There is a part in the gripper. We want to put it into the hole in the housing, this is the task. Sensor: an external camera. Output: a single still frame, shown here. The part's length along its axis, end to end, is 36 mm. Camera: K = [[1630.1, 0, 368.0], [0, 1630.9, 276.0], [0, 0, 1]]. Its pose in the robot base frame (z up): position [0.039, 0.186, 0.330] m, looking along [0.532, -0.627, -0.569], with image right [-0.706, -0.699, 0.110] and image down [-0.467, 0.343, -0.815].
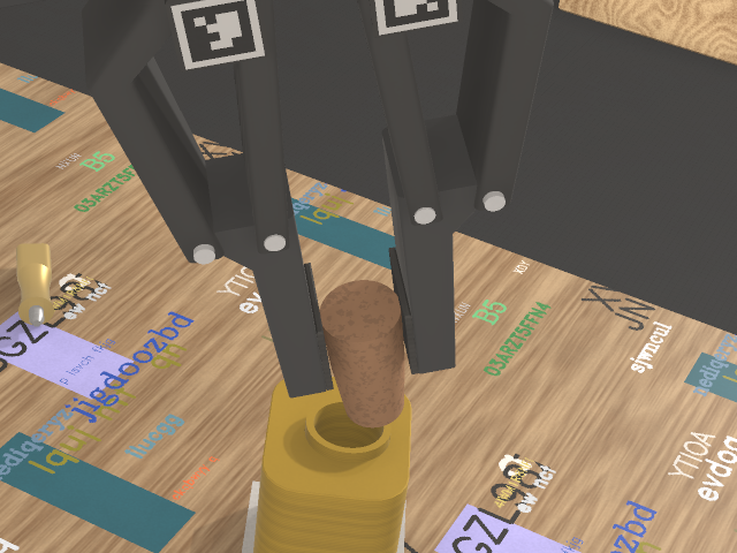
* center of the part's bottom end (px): [374, 403]
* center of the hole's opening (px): [348, 424]
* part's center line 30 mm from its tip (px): [362, 326]
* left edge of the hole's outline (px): [313, 419]
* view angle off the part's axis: 38°
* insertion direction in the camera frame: [-0.11, 0.82, 0.57]
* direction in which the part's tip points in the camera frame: [0.10, 0.67, 0.74]
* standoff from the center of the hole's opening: 16 mm
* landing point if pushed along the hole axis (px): [367, 451]
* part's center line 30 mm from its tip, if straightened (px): [388, 307]
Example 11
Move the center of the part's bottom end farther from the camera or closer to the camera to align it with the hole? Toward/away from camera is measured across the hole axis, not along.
farther
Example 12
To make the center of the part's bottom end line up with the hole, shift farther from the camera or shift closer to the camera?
farther
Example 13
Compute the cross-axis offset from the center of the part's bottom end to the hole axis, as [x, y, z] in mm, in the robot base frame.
[10.5, -3.6, 0.0]
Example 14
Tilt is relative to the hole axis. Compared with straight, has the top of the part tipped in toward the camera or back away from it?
It has tipped 14 degrees in toward the camera.
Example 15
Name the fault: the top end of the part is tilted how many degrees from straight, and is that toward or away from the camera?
14 degrees toward the camera
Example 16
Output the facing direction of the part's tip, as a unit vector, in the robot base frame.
[0.01, -0.30, -0.95]
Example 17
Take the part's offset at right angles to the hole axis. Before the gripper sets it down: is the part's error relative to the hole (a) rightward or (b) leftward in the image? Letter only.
a
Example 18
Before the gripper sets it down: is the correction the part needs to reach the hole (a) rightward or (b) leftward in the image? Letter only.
b
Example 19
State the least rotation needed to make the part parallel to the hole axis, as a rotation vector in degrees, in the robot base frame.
[18, 1, 0]
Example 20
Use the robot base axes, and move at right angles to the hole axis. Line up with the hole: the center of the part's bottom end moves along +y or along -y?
-y
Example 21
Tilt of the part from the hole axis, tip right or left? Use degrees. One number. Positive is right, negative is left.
11
